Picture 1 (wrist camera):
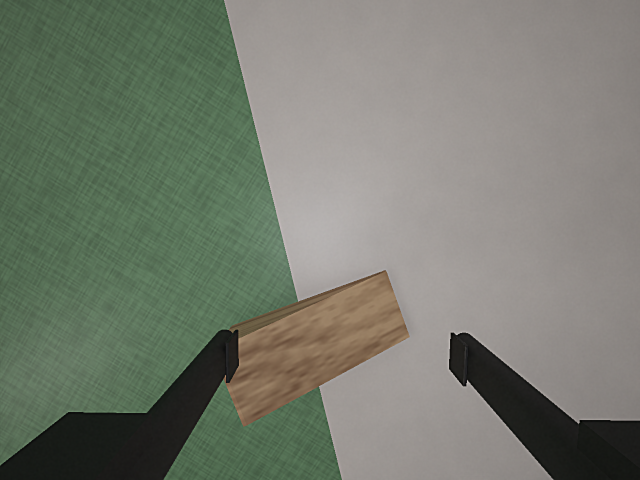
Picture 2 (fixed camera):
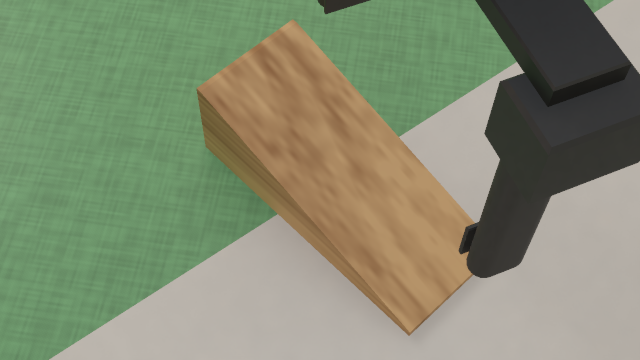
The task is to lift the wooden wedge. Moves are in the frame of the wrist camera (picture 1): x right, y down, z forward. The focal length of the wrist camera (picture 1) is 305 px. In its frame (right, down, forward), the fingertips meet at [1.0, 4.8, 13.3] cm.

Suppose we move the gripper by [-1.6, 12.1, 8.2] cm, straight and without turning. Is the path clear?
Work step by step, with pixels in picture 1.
Path of the gripper's tip: [343, 349] to [311, 479]
Height above the table: 5.7 cm to -1.4 cm
After 4.6 cm, a finger hits the wooden wedge at [240, 417].
Answer: No

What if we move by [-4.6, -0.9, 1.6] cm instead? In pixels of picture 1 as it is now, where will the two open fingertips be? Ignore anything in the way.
[153, 317] and [341, 319]

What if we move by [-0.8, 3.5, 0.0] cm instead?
[219, 428] and [429, 431]
